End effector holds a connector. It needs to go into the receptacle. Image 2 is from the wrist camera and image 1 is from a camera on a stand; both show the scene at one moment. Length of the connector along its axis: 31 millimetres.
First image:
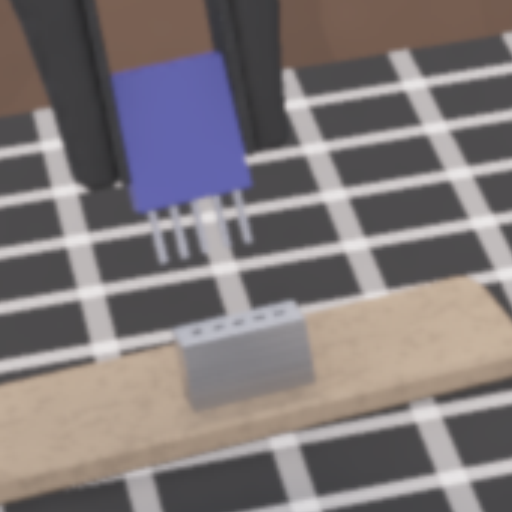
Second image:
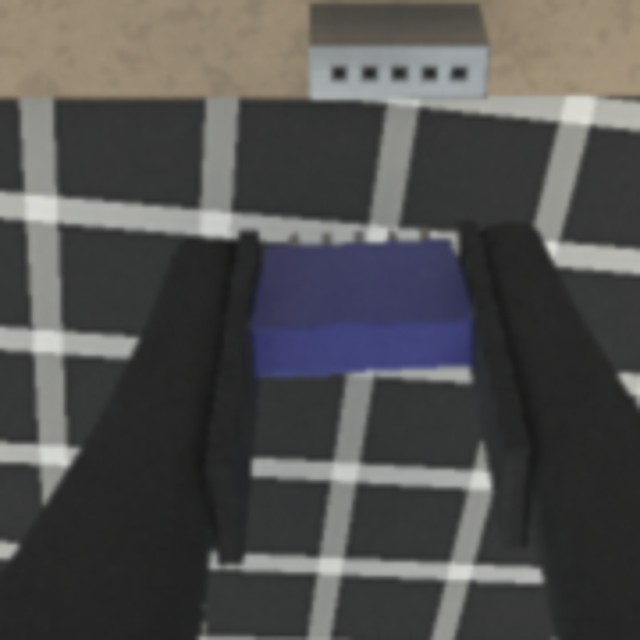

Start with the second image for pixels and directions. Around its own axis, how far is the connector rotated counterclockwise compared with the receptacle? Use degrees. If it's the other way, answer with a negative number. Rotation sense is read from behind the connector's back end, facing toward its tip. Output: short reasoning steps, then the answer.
Across its tip, its midline runs from (289, 238) to (428, 232)
Matched to the receptacle, that would run from (289, 236) to (428, 235)
So it's rolled about 2° counterclockwise
Answer: 2

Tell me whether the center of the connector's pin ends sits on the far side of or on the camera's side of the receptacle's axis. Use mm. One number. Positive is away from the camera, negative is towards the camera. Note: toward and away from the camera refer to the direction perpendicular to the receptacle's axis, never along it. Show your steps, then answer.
The second image: tip at (359, 235), receptacle at (399, 74)
The first image: tip at (206, 252), receptacle at (238, 321)
Let g be the gap along the axis, d the offset away from the second image's camera, and s the offset to the right in the second image
s ≈ -5.9 mm
In the second image it looks 16.5 mm out along the axis: 0.44 g + 0.9 d + 0.04 s = 16.5
In the first image it looks 11.9 mm out along the axis: 0.9 g - 0.41 d + 0.11 s = 11.9
Solving: g = 18.3 mm, d = 9.6 mm
Answer: 9.6

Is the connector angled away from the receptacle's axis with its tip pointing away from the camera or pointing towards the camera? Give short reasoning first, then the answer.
Tip at (359, 235)
30 mm back along its center line: (363, 344)
If it were straight, that would be at (367, 425)
The difference has a component of 72.6 px towards the camera
At about 8.82 px/mm, that's 72.6 / 8.82 = 8.2 mm
Its back end leans asin(8.2 / 30) = 16° that way, so its tip points away from the camera
Answer: Away
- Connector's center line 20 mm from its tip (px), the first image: (177, 131)
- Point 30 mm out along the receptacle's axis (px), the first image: (210, 157)
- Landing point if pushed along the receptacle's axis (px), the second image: (355, 151)
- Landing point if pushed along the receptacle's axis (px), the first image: (223, 352)

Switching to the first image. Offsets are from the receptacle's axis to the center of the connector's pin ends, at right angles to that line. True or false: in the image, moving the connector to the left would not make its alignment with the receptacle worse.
False

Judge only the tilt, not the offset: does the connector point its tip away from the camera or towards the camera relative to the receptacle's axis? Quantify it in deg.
16° towards
